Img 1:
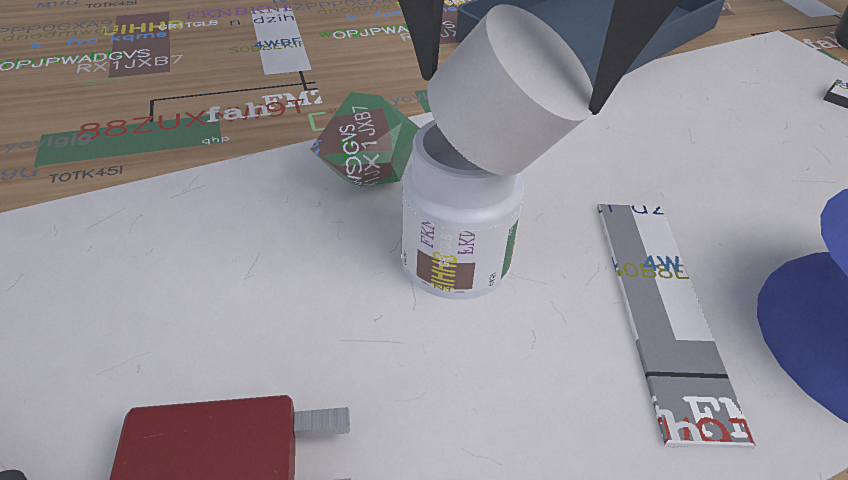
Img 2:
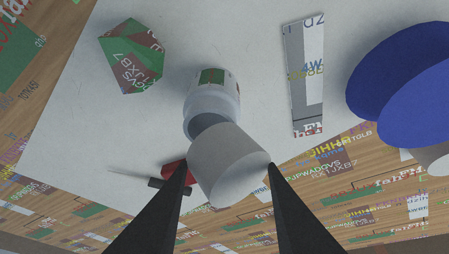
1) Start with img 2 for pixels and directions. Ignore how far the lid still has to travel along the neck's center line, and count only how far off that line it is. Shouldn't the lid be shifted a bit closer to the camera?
Yes

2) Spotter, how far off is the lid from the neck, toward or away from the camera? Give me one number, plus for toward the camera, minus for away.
-4.0 mm

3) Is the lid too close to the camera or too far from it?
Too far

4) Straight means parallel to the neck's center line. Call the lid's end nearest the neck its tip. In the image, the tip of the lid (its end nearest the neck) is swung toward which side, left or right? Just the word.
left

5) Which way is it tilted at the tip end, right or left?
left

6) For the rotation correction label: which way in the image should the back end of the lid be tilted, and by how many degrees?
Left, 34°

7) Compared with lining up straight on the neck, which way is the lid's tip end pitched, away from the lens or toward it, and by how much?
Away from the lens, 5°

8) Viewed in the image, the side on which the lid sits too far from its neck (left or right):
Right

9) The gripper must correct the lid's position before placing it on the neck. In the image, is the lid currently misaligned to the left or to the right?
To the right

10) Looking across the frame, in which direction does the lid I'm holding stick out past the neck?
To the right.
